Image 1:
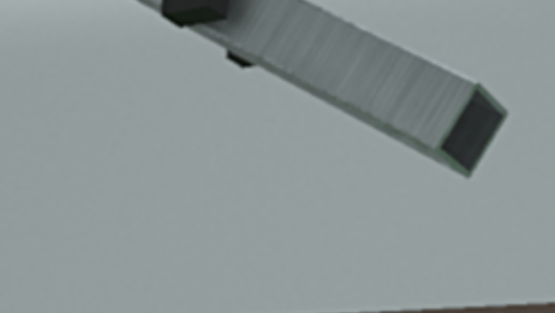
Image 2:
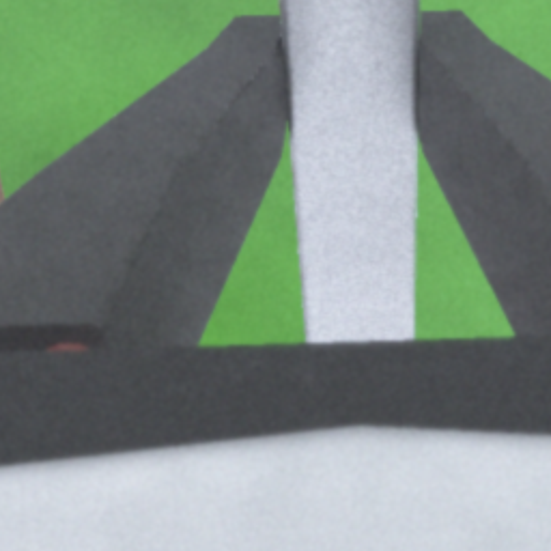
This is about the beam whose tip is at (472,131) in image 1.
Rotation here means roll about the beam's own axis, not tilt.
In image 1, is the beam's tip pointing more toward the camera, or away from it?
Toward
